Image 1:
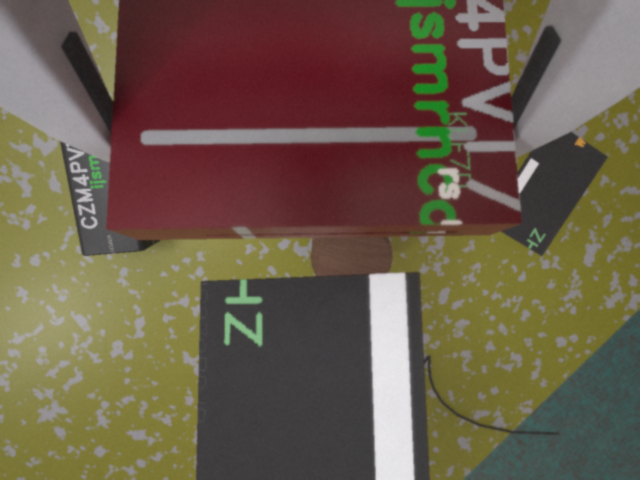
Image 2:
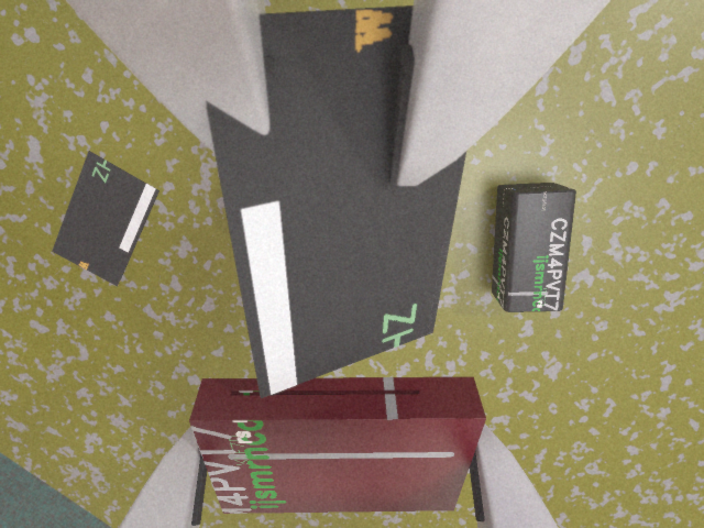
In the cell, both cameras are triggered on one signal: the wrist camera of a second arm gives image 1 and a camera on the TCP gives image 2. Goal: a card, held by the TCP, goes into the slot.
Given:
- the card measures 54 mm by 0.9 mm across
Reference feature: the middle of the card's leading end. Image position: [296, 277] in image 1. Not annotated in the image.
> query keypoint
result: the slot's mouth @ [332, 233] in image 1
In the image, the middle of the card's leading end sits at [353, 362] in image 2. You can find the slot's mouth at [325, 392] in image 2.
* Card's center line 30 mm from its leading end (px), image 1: [297, 418]
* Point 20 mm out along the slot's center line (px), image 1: [333, 327]
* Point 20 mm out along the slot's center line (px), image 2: [323, 345]
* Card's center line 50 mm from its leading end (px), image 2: [357, 206]
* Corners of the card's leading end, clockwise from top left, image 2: [265, 394], [427, 332], [429, 334], [266, 397]
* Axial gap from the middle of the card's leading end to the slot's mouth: 9.1 mm
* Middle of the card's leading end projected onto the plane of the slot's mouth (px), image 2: [352, 382]
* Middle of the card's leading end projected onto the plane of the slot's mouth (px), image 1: [296, 236]

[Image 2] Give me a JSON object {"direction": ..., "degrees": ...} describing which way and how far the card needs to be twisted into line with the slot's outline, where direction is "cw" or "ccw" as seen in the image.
{"direction": "cw", "degrees": 25}

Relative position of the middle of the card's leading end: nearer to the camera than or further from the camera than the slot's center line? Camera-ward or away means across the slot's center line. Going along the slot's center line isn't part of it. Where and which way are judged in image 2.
Further

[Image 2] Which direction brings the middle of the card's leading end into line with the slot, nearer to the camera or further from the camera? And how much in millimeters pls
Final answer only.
Nearer, 3.3 mm

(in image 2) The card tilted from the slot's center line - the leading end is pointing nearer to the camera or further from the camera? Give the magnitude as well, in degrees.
0°

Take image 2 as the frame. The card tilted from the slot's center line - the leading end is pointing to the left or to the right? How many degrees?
0°

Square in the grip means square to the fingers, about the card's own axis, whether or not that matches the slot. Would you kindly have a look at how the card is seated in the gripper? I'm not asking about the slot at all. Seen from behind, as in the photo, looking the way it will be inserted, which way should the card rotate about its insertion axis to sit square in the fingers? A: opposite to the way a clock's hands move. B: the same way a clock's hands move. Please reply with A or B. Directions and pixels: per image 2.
B

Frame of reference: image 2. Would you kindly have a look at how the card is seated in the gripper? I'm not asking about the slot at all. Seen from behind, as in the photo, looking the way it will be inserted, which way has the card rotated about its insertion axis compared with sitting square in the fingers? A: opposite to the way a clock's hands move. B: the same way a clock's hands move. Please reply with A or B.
A

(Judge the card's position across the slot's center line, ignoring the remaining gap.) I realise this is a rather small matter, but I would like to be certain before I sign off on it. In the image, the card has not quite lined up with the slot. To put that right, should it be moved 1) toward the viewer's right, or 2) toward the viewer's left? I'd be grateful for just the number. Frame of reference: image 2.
2

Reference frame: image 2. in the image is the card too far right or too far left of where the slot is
too far right

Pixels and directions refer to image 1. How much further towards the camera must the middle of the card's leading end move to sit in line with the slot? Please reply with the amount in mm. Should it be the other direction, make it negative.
+3.4

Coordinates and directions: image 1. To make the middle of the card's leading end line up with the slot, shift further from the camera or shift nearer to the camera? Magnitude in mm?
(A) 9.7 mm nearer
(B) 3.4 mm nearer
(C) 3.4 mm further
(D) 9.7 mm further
B
